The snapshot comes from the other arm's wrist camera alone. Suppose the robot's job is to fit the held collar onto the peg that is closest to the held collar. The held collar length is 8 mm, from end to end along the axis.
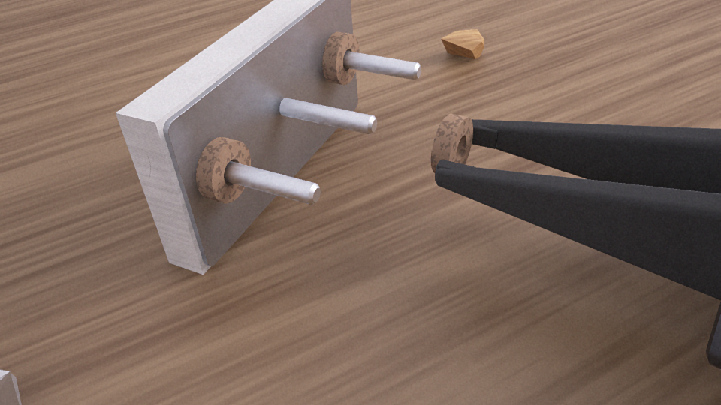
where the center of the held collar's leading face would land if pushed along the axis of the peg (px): (374, 129)
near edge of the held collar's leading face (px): (433, 141)
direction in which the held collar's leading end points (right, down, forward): [-0.87, -0.27, 0.42]
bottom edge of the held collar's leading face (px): (435, 173)
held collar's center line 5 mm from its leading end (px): (455, 146)
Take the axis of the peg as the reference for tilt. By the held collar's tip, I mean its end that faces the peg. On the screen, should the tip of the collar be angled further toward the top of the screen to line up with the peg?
No
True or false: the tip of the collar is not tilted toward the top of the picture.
False
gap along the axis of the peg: 30.4 mm
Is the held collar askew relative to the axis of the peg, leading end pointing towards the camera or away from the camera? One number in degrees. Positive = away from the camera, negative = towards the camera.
2.8
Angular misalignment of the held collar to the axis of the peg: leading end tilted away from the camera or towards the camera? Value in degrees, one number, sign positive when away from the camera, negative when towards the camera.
2.8
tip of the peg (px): (374, 125)
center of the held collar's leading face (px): (443, 143)
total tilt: 3.4 degrees
